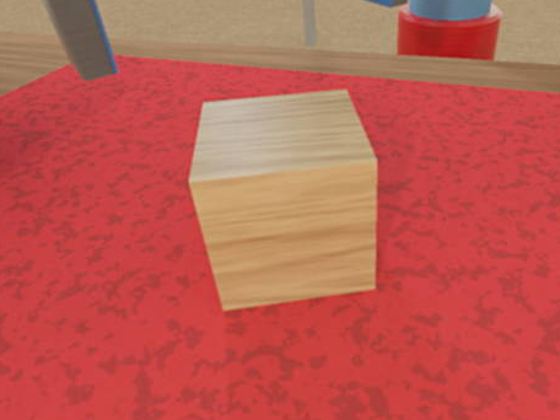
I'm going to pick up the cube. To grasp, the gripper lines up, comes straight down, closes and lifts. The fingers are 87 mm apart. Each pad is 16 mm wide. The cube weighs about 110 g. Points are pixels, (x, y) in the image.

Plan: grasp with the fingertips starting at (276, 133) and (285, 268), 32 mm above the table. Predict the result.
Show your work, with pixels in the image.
Way in: clear.
The fingers overlap it by 24 mm from their tips.
Width at the pads: 55 mm
Once gripped, the pads press on it head-on.
Weight: about 110 g
Center of mass: (287, 194), 2 mm horizontally from the middle of where it's gripped
The pads can hold that.
Answer: It's held firmly, and lifts cleanly.
